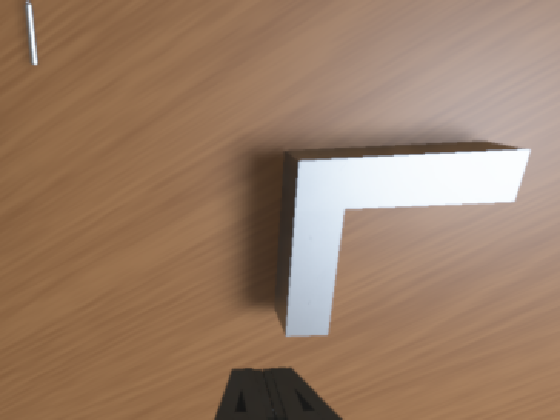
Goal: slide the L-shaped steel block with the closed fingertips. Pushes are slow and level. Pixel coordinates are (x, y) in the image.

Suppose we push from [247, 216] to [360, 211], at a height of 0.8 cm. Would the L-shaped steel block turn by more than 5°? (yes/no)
no

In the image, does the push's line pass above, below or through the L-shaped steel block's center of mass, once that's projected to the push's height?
Through it

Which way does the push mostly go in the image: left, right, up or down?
right
